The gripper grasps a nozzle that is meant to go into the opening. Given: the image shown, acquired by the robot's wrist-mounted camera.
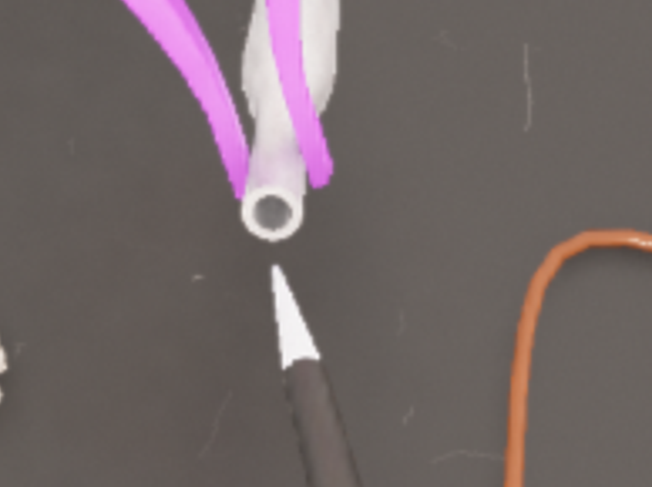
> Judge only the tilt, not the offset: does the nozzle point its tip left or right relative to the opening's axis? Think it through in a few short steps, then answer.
Tip at [275, 269]
50 mm back along its center line: [330, 468]
If it were straight, that would be at [253, 478]
The difference has a component of 74.7 px right
At about 8.7 px/mm, that's 74.7 / 8.7 = 8.6 mm
Its tail end leans asin(8.6 / 50) = 10° that way, so its tip points left
So: left

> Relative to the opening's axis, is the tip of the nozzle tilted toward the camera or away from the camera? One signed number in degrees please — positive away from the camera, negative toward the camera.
2

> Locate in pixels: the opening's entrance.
[272, 213]

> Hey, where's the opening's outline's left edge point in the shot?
[252, 210]

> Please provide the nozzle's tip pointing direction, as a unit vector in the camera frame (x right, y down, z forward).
[-0.20, -0.52, 0.83]

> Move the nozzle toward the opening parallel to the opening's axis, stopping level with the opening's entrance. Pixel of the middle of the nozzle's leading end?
[280, 221]
